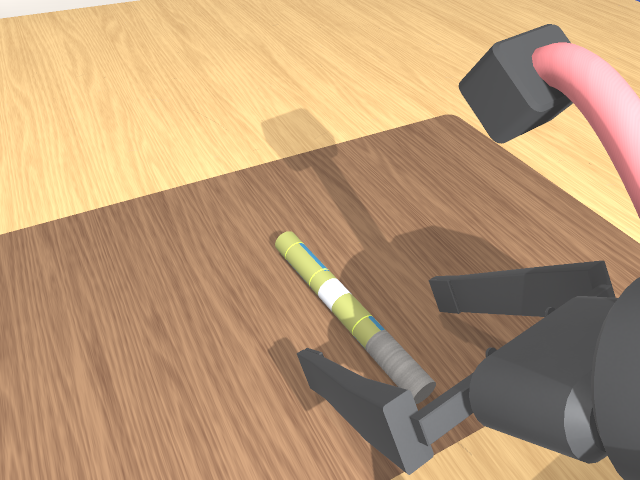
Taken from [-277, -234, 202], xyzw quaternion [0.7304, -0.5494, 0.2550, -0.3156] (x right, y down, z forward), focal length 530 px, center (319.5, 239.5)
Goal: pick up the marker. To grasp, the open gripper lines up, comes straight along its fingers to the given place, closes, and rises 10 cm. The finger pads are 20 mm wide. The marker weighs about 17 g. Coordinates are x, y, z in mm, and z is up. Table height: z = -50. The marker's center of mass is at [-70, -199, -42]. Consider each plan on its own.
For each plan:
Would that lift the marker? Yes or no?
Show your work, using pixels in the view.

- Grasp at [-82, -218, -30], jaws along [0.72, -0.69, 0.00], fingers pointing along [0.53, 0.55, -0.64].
Open fingertips: [309, 348] and [432, 289]
Their height above the table: 20 mm
Way in: clear.
The fingers overlap it by 6 mm from their tips.
They meet a corner or a slope.
That's too steep for friction to hold.
Answer: No

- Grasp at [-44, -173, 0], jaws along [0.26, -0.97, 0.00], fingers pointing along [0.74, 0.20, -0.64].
Open fingertips: [244, 218] and [388, 221]
Their height above the table: 50 mm
Way in: clear.
Between the pads: nothing. They close 34 mm to the side of it.
Answer: No

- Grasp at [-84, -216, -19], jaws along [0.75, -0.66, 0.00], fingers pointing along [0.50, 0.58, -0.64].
Open fingertips: [305, 340] and [429, 276]
Their height above the table: 31 mm
Way in: clear.
Between the pads: nothing. They close 9 mm to the side of it.
Answer: No

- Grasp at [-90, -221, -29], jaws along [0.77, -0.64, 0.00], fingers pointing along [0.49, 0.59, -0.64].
Open fingertips: [314, 365] and [433, 296]
Their height above the table: 21 mm
Way in: clear.
The fingers overlap it by 5 mm from their tips.
They meet a corner or a slope.
That's too steep for friction to hold.
Answer: No

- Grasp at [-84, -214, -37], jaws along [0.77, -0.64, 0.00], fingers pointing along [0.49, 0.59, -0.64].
Open fingertips: [303, 360] and [419, 294]
Their height above the table: 13 mm
Way in: clear.
The fingers overlap it by 17 mm from their tips.
Width at the pads: 15 mm
Once gripped, the pads press on it head-on.
Weight: about 17 g
Center of mass: [345, 307]
The pads can hold that.
Answer: Yes
